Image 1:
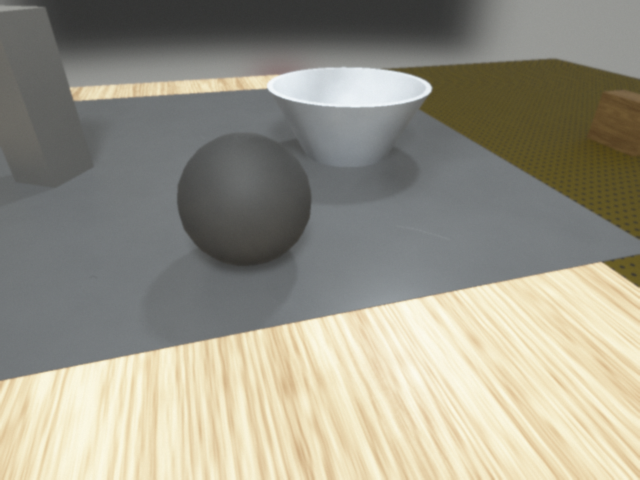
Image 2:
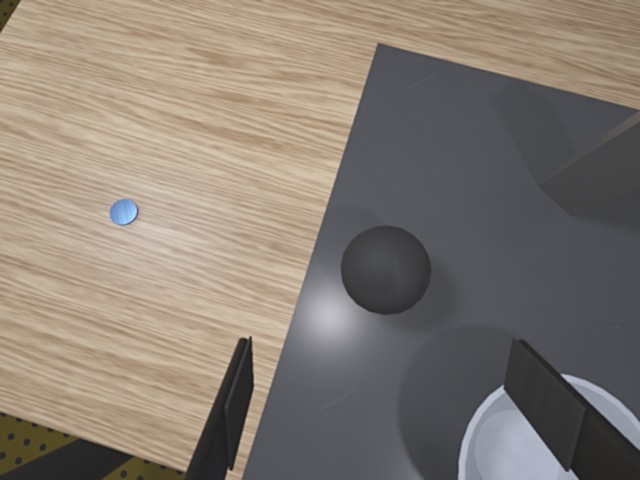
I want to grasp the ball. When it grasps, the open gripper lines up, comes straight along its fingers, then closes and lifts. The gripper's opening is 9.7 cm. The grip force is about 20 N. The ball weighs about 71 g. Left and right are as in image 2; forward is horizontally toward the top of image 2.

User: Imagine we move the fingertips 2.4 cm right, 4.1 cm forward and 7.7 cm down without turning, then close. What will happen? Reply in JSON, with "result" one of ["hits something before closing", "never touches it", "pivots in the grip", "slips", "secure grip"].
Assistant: {"result": "slips"}
